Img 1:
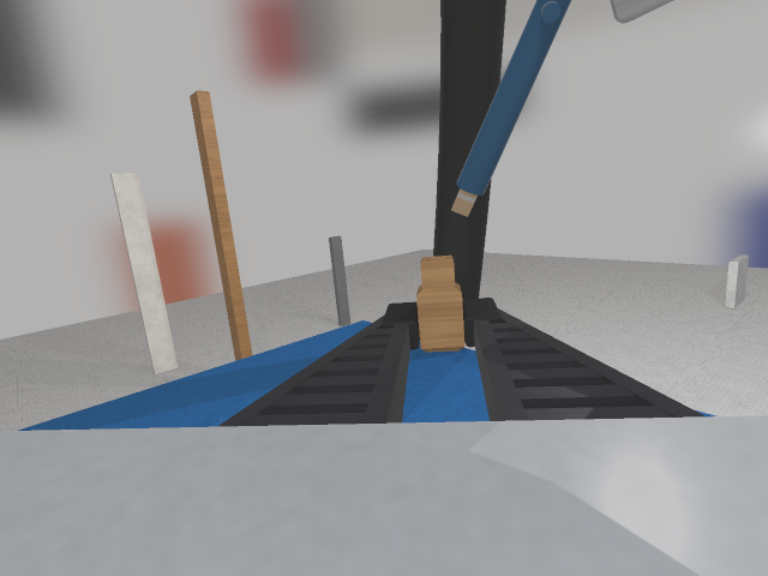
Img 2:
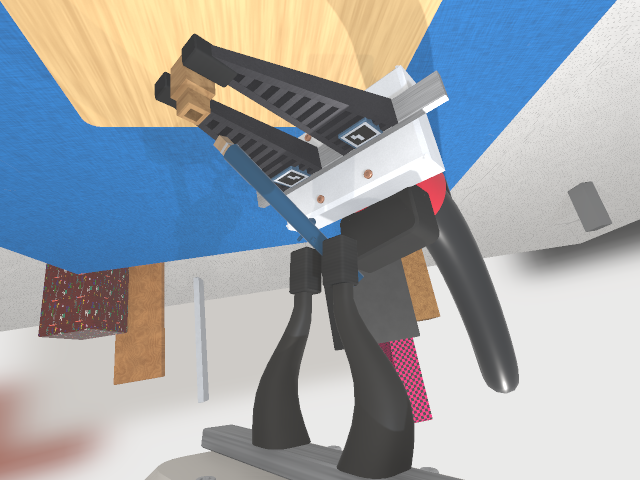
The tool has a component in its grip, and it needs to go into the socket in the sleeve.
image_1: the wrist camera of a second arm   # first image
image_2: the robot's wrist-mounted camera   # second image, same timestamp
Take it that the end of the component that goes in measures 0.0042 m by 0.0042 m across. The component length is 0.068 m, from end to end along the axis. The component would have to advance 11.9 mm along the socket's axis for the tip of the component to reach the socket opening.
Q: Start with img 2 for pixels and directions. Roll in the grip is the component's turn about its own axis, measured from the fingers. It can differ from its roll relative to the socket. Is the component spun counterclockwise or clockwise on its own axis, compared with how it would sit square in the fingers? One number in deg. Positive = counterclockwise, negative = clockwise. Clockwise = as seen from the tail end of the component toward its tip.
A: -20
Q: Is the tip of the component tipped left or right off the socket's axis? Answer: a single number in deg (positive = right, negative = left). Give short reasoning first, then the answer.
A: Tip at (220, 140)
50 mm back along its center line: (319, 241)
If it were straight, that would be at (227, 280)
The difference has a component of 91.8 px right
At about 3.21 px/mm, that's 91.8 / 3.21 = 28.6 mm
Its tail end leans asin(28.6 / 50) = 35° that way, so its tip points left
Final answer: -35
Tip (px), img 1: (460, 210)
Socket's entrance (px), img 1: (436, 258)
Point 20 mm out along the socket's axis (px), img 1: (431, 179)
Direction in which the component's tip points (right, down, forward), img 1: [-0.26, 0.73, 0.63]
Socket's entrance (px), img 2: (193, 115)
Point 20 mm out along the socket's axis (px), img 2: (194, 163)
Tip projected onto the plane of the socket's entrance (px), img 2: (218, 113)
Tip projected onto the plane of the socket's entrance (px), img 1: (463, 259)
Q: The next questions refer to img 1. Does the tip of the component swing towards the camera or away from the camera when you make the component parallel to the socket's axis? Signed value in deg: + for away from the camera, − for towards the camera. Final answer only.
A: -27
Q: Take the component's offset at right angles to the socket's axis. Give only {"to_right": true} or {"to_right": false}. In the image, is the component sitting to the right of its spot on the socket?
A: {"to_right": true}
